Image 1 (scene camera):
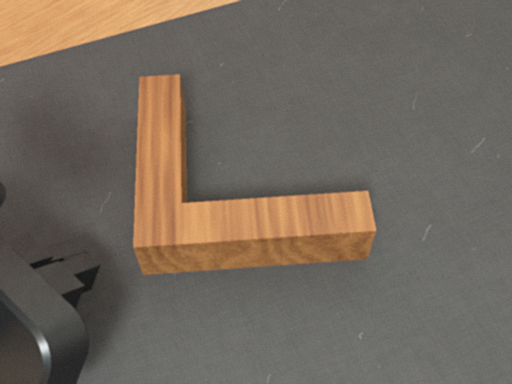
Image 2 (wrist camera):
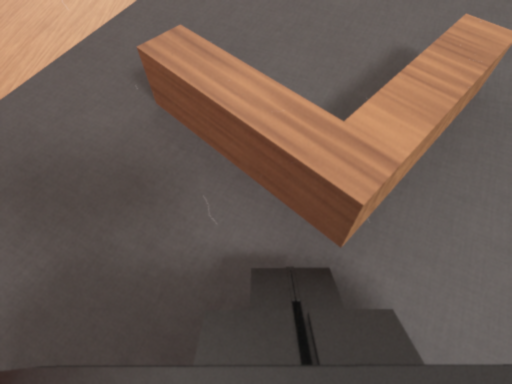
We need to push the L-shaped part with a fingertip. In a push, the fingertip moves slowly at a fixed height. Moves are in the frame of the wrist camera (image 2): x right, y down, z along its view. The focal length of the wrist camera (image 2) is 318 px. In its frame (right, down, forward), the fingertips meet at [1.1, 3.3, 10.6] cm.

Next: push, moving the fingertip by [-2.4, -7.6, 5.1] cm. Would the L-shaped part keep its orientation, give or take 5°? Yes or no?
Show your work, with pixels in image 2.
The push goes from [289, 289] to [229, 102].
In image 2, it goes mostly up.
The center of mass is at [333, 114].
The push's line passes left of the center of mass.
Pushing up, left of the center of mass, turns it clockwise.
Answer: No

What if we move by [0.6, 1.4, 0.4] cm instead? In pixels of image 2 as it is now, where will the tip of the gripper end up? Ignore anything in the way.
[306, 327]

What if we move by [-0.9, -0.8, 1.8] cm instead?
[260, 255]

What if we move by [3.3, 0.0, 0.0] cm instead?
[387, 289]
